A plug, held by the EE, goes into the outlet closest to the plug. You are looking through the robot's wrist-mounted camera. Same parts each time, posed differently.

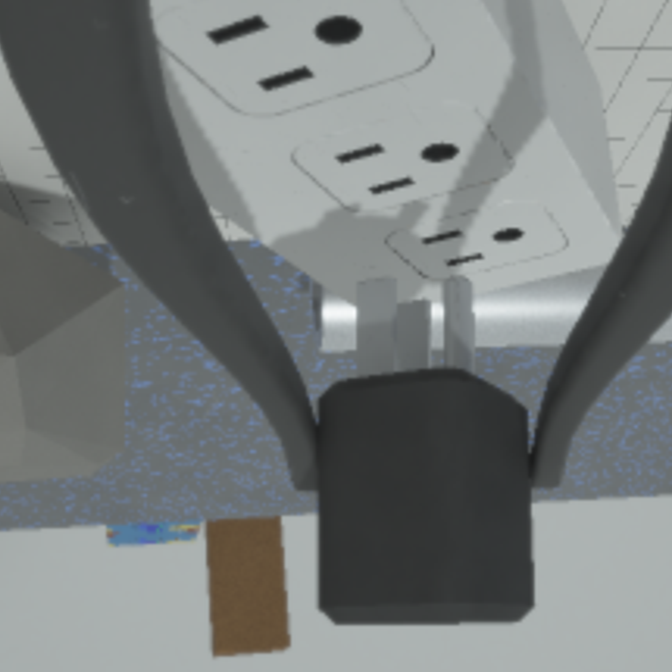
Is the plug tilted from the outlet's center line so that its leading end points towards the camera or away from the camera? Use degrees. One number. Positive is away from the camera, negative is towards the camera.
-3.1
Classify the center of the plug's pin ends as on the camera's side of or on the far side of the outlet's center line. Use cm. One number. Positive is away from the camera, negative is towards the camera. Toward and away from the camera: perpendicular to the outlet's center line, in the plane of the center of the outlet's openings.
0.21
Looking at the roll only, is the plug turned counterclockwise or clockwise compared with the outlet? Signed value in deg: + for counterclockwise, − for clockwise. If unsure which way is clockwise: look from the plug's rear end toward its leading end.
3.7
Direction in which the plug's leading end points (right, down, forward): [-0.02, -0.98, 0.17]

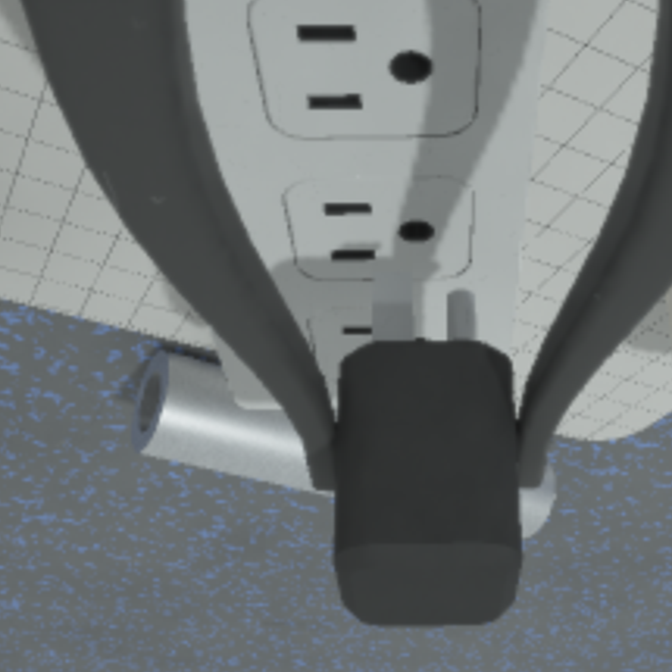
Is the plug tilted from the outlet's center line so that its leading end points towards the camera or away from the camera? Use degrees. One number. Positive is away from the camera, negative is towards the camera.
0.6
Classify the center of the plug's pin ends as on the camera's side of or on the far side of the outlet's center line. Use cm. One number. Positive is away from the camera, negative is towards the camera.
0.25
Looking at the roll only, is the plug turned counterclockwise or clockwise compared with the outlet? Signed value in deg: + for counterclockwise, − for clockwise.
-0.4
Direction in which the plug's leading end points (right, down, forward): [-0.01, -0.89, 0.45]

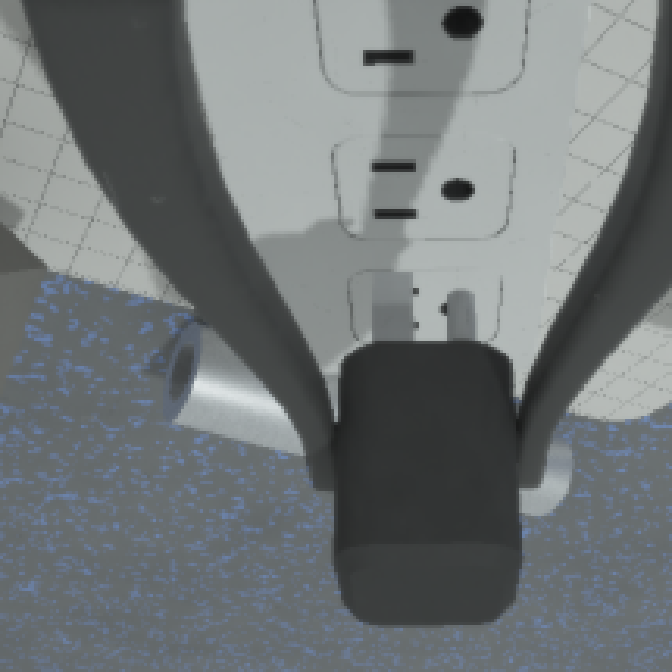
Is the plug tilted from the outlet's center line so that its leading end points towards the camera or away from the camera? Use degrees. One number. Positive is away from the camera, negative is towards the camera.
0.0
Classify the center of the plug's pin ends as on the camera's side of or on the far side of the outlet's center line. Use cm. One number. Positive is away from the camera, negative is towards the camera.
0.00
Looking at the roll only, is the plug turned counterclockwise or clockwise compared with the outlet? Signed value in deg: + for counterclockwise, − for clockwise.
0.0
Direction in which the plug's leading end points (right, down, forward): [-0.01, -0.89, 0.45]

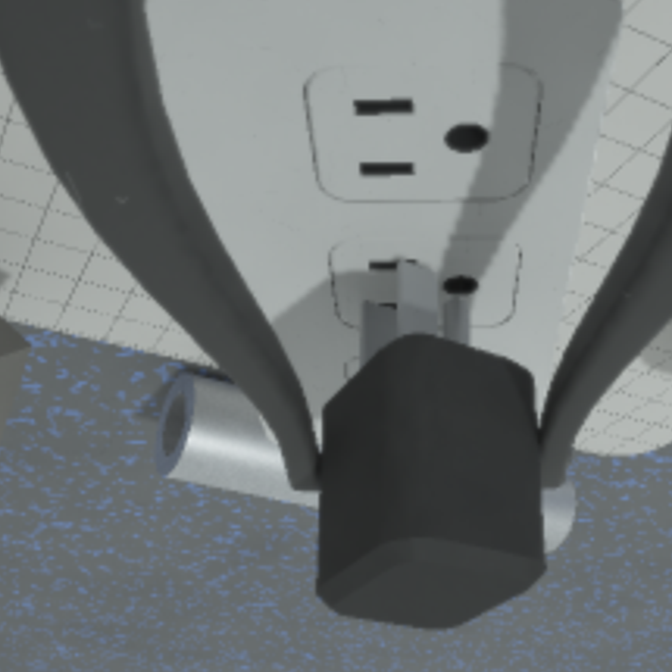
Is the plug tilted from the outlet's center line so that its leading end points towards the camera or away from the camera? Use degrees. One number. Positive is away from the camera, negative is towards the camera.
2.4
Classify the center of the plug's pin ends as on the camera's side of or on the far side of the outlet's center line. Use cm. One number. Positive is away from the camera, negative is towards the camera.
0.00
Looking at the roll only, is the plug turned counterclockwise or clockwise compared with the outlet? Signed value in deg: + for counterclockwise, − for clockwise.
-30.2
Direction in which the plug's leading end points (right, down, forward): [-0.01, -0.89, 0.45]
